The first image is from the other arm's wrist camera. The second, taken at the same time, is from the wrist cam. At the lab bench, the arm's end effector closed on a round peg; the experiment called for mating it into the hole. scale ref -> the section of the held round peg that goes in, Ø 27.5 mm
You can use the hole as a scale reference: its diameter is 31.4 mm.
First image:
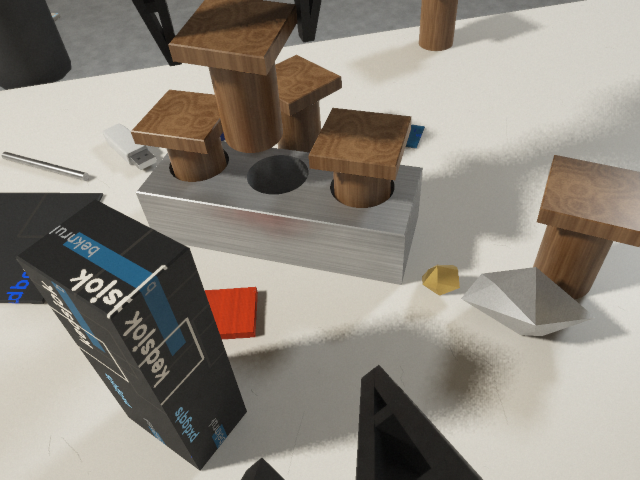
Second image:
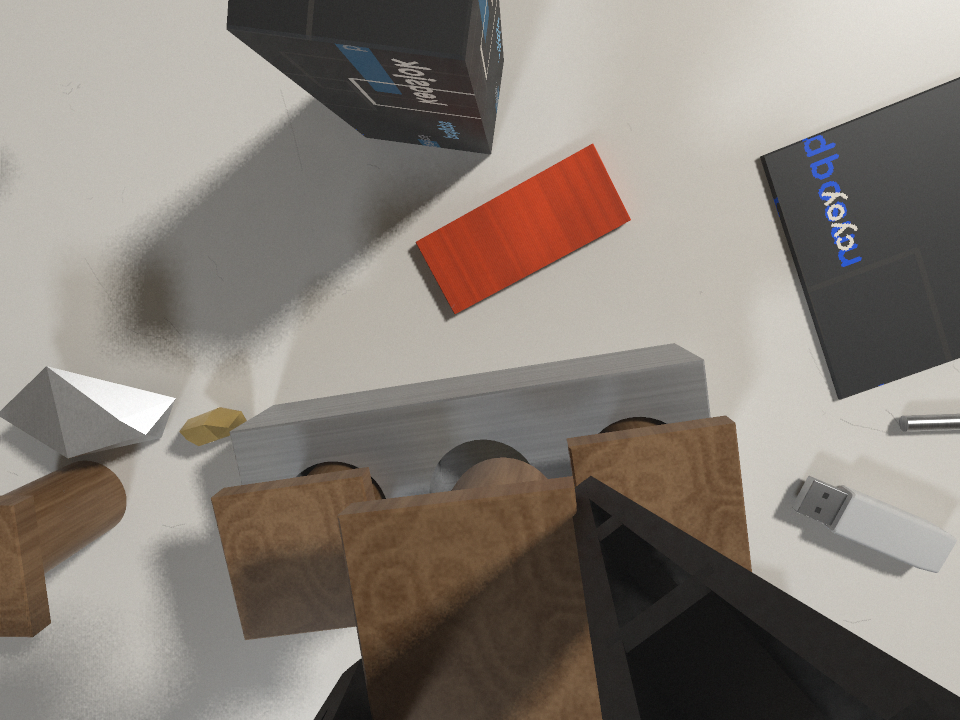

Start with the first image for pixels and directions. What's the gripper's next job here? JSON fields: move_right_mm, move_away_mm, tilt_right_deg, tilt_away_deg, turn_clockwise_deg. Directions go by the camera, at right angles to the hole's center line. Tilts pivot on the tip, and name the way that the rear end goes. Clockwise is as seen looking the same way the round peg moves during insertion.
{"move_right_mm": 8.1, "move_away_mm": 0.4, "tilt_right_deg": 0, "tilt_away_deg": 6, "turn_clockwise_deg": 0}
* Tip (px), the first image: (253, 132)
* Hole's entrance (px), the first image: (277, 174)
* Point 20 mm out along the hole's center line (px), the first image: (272, 141)
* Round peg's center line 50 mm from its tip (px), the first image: (237, 35)
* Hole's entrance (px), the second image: (484, 492)
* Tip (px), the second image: (503, 512)
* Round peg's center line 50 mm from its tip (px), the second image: (475, 605)
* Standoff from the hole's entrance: 26.7 mm
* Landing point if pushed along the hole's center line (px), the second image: (506, 476)
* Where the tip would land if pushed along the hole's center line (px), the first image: (261, 176)
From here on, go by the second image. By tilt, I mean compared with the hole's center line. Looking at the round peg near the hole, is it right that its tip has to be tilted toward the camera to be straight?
Yes
